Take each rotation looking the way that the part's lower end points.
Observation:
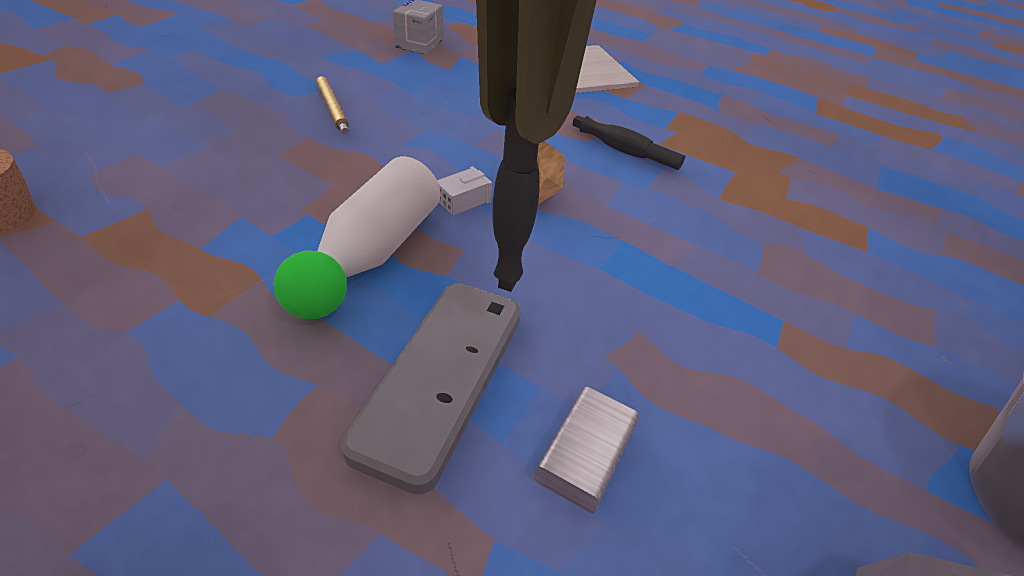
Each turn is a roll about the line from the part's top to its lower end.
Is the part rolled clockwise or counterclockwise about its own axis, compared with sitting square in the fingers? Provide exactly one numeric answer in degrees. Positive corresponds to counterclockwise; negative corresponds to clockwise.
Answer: 20
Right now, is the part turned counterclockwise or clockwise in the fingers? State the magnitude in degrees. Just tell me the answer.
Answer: counterclockwise, 20°
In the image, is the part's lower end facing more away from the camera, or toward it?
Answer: away
